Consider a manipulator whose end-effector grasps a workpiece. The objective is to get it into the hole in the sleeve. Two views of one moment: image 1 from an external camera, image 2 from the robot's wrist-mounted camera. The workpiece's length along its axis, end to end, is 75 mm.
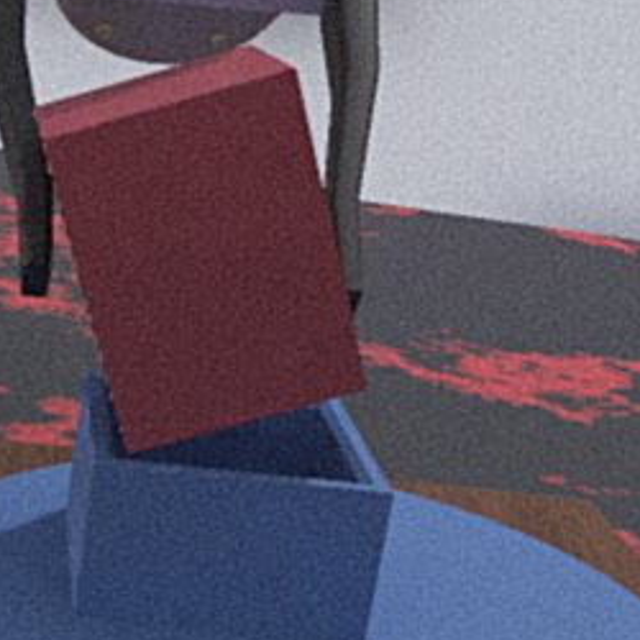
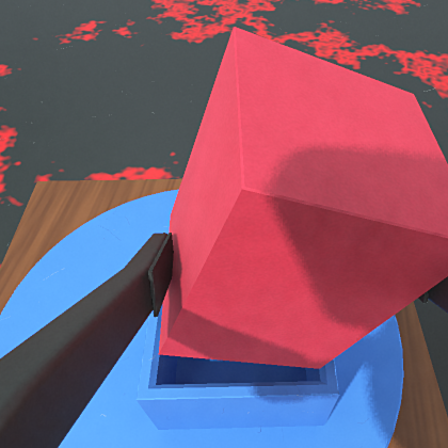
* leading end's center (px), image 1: [228, 387]
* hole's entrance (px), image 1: [226, 427]
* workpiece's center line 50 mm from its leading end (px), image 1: [180, 192]
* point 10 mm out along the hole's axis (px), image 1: [232, 389]
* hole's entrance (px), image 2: [238, 307]
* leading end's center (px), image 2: [241, 289]
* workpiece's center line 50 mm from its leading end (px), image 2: [302, 200]
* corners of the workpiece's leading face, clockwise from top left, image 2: [170, 216], [299, 242], [319, 369], [158, 355]
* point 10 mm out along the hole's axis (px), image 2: [237, 294]
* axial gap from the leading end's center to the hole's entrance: 11 mm
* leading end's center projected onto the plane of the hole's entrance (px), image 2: [241, 304]
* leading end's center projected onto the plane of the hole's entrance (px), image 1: [221, 429]
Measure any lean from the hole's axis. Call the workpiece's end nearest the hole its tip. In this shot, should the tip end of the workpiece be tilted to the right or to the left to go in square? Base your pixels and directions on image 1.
It should be tilted to the left.
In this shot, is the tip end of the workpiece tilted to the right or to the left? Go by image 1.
It's tilted to the right.
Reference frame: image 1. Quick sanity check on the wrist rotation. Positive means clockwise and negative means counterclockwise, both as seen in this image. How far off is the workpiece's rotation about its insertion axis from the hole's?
-2°
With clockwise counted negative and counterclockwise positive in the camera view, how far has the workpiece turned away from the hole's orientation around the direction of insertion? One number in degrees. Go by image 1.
+2°
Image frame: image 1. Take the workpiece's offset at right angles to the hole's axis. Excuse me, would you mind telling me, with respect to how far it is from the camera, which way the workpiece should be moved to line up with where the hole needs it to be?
Farther from the camera
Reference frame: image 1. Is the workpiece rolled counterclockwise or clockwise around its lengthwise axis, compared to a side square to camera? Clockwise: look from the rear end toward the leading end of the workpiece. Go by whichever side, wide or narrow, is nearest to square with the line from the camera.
counterclockwise
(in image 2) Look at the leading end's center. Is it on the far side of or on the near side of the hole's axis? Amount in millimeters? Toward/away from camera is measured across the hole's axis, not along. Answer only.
far side, 2 mm
